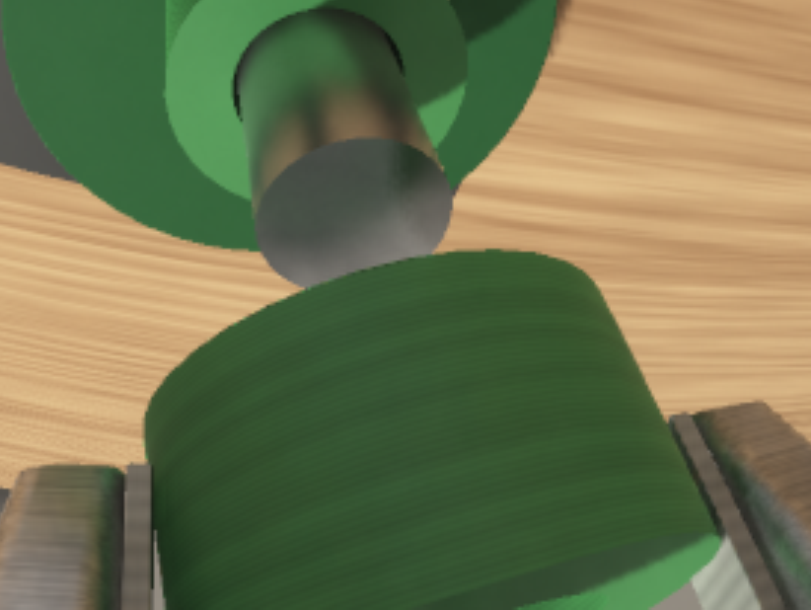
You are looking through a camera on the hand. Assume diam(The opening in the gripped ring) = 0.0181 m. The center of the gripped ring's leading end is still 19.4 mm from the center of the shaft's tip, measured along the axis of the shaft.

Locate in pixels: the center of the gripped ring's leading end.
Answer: [381, 394]
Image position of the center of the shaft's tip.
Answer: [355, 220]
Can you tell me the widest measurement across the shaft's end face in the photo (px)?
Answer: 200 px
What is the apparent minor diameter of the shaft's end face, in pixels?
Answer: 151 px
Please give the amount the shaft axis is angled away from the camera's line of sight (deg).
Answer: 40 degrees
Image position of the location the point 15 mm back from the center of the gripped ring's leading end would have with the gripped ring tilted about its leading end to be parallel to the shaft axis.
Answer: [422, 579]
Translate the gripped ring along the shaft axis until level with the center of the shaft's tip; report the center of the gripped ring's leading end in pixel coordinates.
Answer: [340, 222]
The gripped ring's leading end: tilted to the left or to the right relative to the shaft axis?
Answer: left
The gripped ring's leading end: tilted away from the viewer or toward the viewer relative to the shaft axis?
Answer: toward
